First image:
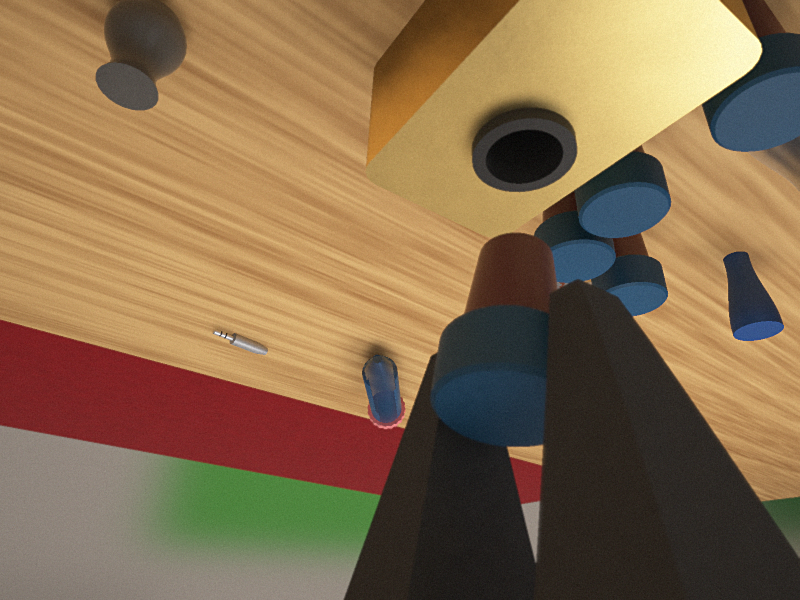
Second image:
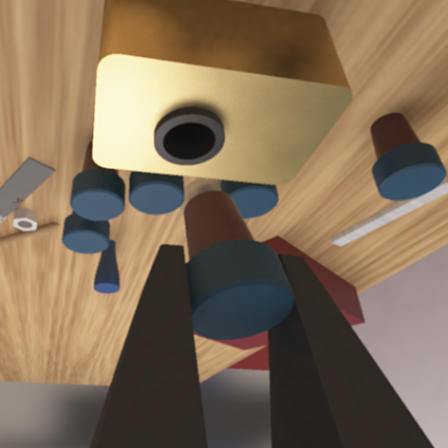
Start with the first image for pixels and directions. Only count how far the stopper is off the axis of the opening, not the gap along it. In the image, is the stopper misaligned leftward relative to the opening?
Yes

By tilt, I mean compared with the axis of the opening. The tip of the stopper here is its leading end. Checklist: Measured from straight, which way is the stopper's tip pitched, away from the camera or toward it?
The tip is pitched 13° away from the camera.

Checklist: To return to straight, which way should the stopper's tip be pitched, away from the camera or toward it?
The tip should be pitched 13° toward the camera.

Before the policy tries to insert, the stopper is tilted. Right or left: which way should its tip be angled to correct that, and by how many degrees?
Left, 5 degrees

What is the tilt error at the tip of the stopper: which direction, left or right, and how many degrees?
Right, 5°

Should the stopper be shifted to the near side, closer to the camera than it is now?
No

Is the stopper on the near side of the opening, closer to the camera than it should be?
Yes
